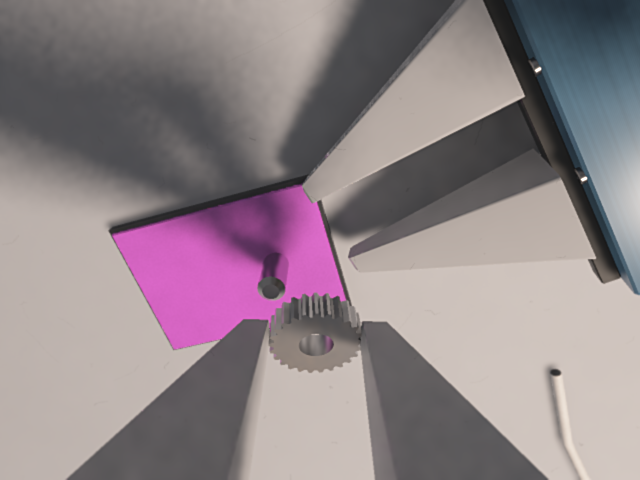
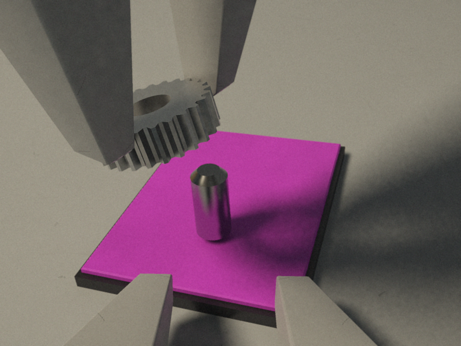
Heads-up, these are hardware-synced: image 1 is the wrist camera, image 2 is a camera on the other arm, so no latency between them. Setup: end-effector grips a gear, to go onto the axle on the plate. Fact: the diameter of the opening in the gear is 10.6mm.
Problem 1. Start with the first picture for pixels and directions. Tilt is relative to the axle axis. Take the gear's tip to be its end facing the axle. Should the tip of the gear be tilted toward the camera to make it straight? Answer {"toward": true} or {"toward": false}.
{"toward": false}
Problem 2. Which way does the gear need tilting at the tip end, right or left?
Right
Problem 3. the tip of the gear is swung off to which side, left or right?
left
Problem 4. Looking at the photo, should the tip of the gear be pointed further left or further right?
It should be pointed further right.
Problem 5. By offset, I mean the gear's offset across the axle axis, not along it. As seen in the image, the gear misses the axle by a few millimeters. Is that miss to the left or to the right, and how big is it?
To the right, 15.8 mm
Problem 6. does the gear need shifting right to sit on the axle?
no
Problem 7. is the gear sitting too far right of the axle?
yes
